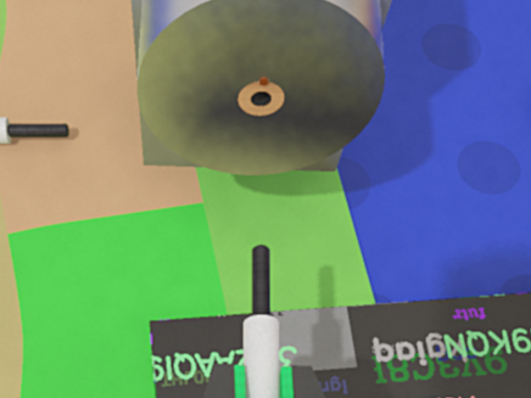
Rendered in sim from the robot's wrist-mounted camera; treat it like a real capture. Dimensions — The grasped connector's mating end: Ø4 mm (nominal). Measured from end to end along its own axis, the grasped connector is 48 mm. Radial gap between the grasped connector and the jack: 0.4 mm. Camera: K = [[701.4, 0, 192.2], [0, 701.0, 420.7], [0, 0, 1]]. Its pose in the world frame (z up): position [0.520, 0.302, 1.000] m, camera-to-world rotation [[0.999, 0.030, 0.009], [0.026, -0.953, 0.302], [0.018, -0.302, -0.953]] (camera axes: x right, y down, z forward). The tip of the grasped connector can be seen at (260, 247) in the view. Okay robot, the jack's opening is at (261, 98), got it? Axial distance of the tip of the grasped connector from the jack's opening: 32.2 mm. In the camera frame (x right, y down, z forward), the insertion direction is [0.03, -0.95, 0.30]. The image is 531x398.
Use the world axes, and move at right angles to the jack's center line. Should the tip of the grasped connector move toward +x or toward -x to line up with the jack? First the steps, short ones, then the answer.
Move to the right ≈ 0.2 mm, along [0.99, 0.00, 0.11]
Move away from the viewer ≈ -8.2 mm, along [0.11, 0.00, -0.99]
x: 0.2 × 0.99 + -8.2 × 0.11 = -0.7 mm
Final answer: -x
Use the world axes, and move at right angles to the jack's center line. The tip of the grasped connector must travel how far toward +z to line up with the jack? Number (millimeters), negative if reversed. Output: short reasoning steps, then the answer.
Move to the right ≈ 0.2 mm, along [0.99, 0.00, 0.11]
Move away from the viewer ≈ -8.2 mm, along [0.11, 0.00, -0.99]
z: 0.2 × 0.11 + -8.2 × -0.99 = 8.1 mm
Final answer: 8.1
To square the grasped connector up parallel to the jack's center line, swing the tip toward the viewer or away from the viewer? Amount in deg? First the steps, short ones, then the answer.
Tip at (260, 247)
30 mm back along its center line: (261, 376)
If it were straight, that would be at (261, 377)
The difference has a component of 0.5 px toward the viewer
At about 1.78 px/mm, that's 0.5 / 1.78 = 0.3 mm
Its tail end leans asin(0.3 / 30) = 1° that way, so its tip points away from the viewer
Final answer: toward, 1°
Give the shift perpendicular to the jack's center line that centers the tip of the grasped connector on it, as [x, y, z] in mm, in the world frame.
[-0.7, 0.0, 8.2]
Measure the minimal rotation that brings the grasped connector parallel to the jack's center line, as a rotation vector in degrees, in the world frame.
[1, 0, 0]
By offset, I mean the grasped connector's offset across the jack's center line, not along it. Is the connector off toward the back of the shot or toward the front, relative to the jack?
Toward the back
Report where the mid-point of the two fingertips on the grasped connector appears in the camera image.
(261, 374)
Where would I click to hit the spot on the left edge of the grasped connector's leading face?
(254, 248)
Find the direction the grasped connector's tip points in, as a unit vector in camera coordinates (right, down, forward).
[0.03, -0.95, 0.31]
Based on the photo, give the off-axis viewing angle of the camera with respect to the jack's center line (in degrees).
48°
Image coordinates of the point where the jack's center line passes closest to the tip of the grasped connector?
(261, 226)
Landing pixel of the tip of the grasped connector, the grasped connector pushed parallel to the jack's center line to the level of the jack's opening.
(260, 125)
